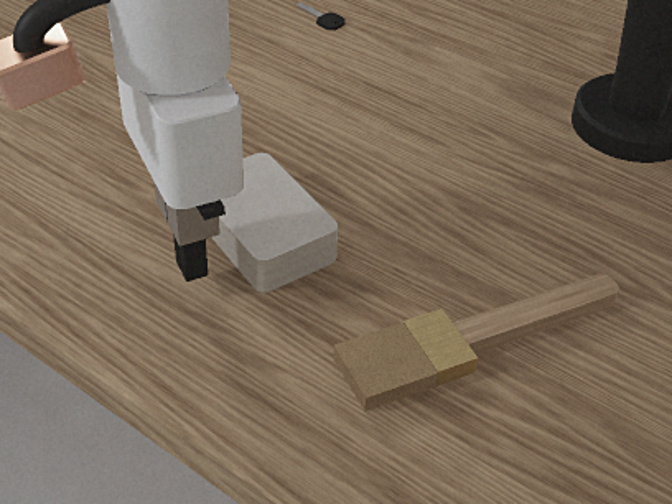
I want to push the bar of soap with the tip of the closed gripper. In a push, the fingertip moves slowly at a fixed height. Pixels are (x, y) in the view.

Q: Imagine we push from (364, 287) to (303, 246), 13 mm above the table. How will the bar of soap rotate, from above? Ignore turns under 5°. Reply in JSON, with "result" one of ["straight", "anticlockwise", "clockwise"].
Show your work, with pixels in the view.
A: In the view, it goes mostly left.
The center of mass is at (263, 219).
The push's line passes through the center of mass.
Pushing left, through the center of mass, slides it with almost no turn.
Answer: {"result": "straight"}
